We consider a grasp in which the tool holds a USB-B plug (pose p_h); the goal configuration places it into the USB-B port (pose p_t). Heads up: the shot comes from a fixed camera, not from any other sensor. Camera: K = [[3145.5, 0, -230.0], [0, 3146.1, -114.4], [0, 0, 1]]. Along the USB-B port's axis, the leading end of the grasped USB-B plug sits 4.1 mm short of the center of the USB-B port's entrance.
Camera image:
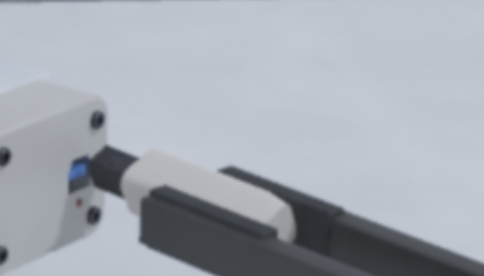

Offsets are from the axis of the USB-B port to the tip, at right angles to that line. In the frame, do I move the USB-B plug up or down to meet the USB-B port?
down
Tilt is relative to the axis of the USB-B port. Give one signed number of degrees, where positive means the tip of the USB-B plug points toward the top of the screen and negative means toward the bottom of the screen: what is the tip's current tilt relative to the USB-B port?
5
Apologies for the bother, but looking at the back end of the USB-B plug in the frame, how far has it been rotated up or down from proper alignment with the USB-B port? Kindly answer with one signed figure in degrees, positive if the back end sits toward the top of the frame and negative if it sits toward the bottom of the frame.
-5°
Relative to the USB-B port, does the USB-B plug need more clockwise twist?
Yes.
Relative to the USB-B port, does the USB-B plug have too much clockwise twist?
No.
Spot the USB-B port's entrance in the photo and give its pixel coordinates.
(79, 173)
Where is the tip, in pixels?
(101, 163)
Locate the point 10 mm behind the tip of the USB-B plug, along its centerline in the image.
(135, 177)
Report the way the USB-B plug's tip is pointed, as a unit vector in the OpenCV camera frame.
[-0.67, -0.24, 0.71]
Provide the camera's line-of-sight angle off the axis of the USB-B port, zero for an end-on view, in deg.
57
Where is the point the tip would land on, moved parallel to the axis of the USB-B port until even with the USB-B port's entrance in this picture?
(85, 159)
